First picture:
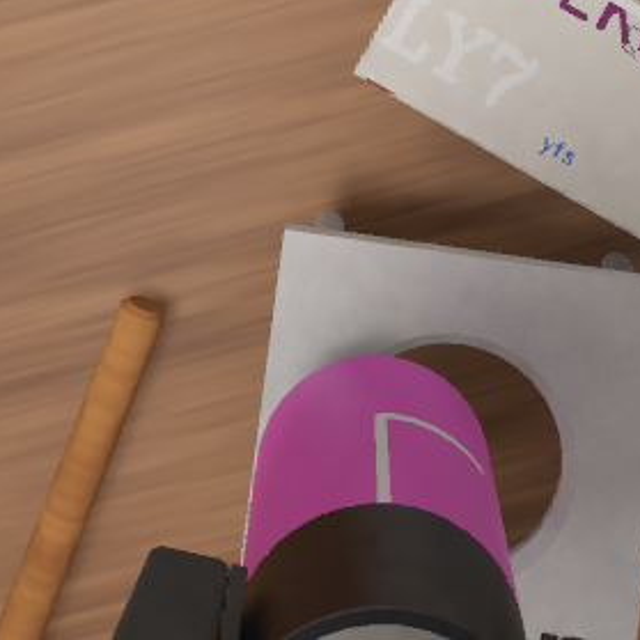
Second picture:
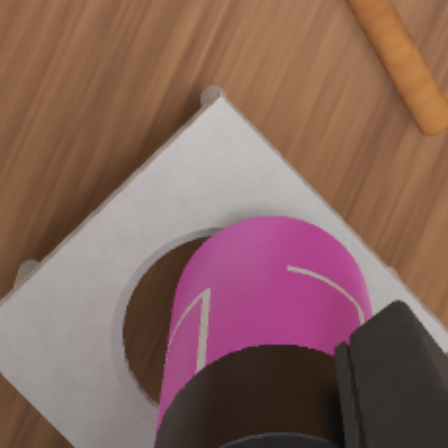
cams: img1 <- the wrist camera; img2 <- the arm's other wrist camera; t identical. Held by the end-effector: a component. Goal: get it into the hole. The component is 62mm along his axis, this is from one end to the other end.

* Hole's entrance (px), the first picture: [447, 463]
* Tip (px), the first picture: [372, 469]
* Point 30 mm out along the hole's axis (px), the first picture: [450, 569]
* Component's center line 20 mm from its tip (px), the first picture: [375, 546]
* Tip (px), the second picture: [271, 312]
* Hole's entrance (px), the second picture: [220, 336]
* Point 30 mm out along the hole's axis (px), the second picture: [229, 438]
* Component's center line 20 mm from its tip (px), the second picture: [274, 378]
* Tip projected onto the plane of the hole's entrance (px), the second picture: [268, 293]
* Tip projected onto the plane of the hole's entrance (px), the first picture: [374, 449]

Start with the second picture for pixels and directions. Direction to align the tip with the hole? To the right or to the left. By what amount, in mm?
9 mm left

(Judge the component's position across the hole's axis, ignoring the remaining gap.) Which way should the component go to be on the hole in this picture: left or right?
left

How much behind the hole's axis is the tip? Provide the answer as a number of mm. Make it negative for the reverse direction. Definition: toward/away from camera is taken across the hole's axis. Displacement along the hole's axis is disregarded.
-6

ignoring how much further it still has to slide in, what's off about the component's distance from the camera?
it's too close

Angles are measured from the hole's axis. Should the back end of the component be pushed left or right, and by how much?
Right, 4°

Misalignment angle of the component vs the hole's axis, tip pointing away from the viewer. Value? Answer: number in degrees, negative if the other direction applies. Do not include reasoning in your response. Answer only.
0

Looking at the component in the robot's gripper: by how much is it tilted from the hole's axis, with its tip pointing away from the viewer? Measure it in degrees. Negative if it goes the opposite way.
0

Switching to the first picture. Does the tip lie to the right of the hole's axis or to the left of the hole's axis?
Left

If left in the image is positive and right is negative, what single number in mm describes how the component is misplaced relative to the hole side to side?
+11 mm
